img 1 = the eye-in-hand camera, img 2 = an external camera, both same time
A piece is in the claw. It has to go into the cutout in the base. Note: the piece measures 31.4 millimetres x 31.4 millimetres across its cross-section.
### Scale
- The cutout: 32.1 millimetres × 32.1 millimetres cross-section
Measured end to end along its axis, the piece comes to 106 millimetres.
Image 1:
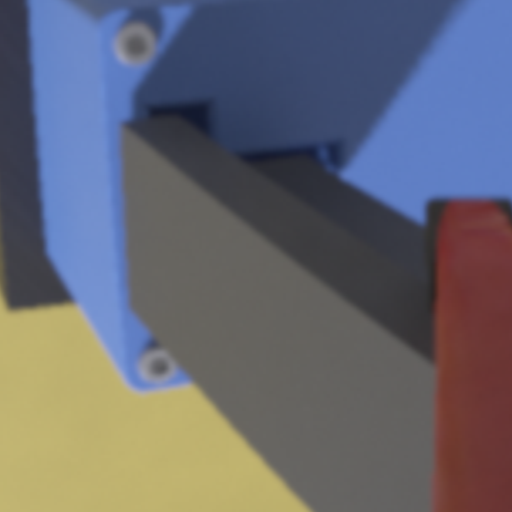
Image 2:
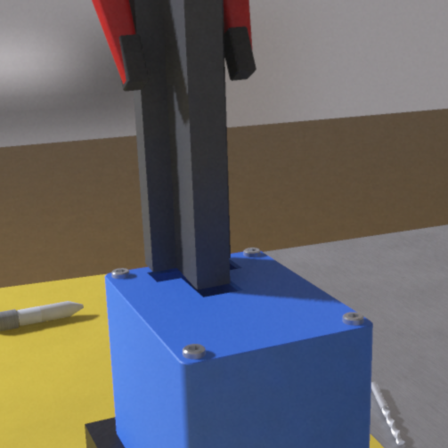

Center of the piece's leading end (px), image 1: [216, 204]
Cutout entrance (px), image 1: [250, 195]
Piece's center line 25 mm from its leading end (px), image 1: [282, 256]
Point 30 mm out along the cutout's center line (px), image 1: [322, 252]
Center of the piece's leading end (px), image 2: [198, 270]
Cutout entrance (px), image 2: [205, 279]
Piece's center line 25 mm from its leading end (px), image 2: [195, 207]
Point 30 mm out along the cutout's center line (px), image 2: [202, 199]
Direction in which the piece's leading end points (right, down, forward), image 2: [0.02, 0.93, 0.36]
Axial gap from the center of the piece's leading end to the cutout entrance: 1 mm
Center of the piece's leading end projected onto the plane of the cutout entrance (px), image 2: [198, 274]
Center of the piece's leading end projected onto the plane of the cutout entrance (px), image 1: [214, 202]
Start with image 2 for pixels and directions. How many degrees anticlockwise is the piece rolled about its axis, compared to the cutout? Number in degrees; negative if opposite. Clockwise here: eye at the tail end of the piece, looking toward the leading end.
-1
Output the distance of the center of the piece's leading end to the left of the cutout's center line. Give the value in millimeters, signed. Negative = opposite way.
3
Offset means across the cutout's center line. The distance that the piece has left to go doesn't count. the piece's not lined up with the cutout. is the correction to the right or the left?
to the right
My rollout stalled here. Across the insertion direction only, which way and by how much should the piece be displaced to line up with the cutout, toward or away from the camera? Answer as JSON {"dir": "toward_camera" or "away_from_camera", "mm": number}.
{"dir": "toward_camera", "mm": 6}
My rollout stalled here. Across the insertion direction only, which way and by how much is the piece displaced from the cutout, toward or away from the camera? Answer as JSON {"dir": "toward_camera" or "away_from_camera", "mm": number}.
{"dir": "away_from_camera", "mm": 6}
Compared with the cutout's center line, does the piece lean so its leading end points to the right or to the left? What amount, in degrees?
0°
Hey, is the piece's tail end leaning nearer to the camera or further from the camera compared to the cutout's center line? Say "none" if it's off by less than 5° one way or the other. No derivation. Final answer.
none
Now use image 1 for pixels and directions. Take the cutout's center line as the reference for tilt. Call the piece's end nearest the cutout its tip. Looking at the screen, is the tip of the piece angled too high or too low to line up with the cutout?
Too high
